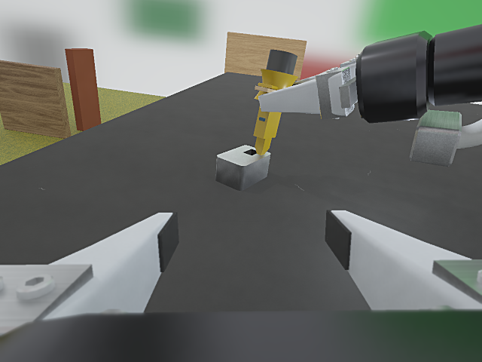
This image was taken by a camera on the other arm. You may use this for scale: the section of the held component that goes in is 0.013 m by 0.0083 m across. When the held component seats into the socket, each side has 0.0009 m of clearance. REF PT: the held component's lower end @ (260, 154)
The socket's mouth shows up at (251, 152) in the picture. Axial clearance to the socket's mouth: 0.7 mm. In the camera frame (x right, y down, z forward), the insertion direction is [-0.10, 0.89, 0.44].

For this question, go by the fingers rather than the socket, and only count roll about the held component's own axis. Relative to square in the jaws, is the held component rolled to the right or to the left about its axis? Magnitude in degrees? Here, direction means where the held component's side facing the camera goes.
Hard to tell from this view: somewhere between 18° left and 15° right. A closer look or another angle would help.
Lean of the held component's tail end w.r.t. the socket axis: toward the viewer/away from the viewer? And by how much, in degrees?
away, 8°
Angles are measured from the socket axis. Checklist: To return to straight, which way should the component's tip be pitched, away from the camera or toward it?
The tip should be pitched 8° away from the camera.
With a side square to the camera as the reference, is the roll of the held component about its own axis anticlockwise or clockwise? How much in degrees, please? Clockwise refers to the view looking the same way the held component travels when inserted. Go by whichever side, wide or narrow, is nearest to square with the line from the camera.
Unclear from this view: probably between 49° clockwise and 16° clockwise. I'd look again from closer, or from another side.
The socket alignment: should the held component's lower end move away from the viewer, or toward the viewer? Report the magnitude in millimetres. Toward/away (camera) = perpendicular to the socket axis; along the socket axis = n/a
Can't tell exactly from this view: probably between 2.0 mm away and 14.0 mm away. A closer look or another angle would help.
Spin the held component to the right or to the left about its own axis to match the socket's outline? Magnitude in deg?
Can't tell exactly from this view: somewhere between 26° left and 7° right. A closer look or another angle would help.
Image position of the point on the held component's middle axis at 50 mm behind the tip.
(273, 97)
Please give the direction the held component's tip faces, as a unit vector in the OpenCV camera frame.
[-0.20, 0.93, 0.32]
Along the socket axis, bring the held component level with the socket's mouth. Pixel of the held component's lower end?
(260, 154)
